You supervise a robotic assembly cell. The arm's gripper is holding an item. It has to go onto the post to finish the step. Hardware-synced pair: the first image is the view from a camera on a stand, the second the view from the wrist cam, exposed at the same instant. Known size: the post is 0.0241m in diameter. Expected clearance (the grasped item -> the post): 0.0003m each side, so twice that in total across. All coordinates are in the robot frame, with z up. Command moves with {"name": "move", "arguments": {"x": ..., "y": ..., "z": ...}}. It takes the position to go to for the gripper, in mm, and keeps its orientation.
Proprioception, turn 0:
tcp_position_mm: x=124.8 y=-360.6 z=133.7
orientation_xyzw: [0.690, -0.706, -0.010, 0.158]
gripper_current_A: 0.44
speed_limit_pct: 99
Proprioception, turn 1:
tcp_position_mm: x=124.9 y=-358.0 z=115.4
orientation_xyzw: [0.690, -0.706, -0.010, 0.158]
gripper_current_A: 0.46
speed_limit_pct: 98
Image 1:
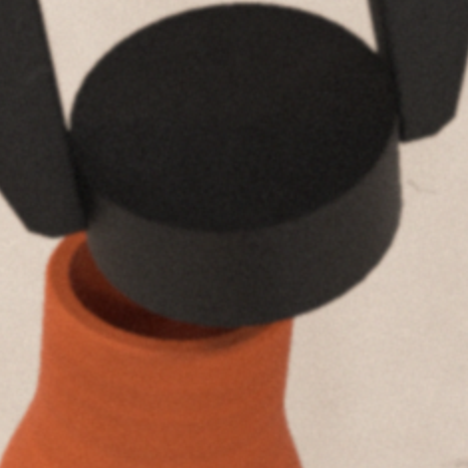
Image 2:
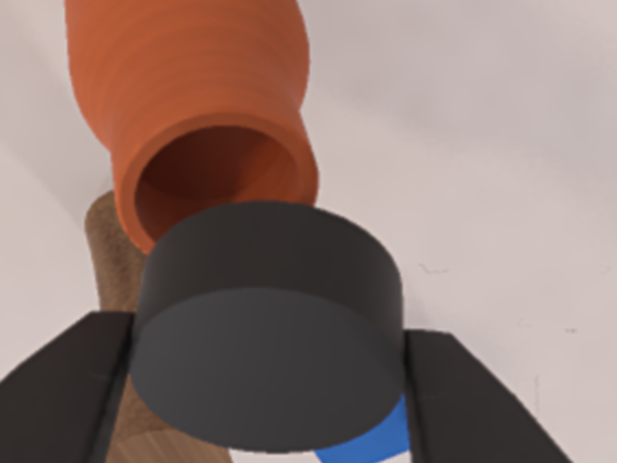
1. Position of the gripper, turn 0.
x=124.8 y=-360.6 z=133.7

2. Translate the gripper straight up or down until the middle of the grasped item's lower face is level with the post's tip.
{"name": "move", "arguments": {"x": 124.9, "y": -358.0, "z": 104.3}}
